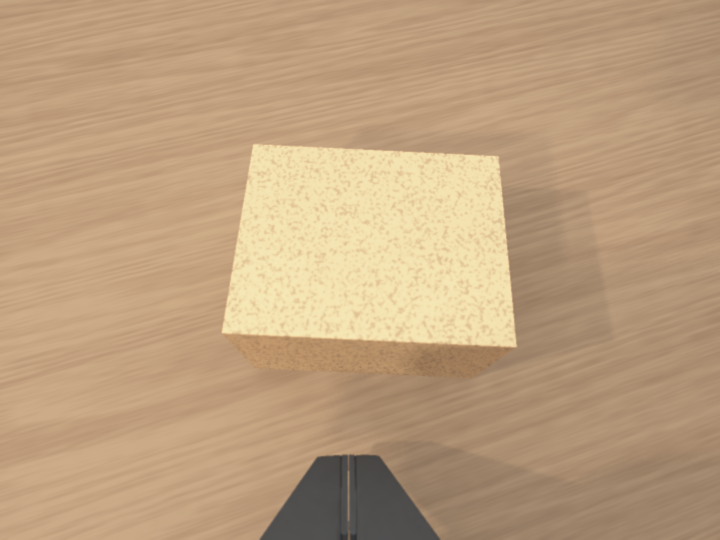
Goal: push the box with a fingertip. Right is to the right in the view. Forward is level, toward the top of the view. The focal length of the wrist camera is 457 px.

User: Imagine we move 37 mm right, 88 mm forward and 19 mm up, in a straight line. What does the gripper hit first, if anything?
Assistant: The box
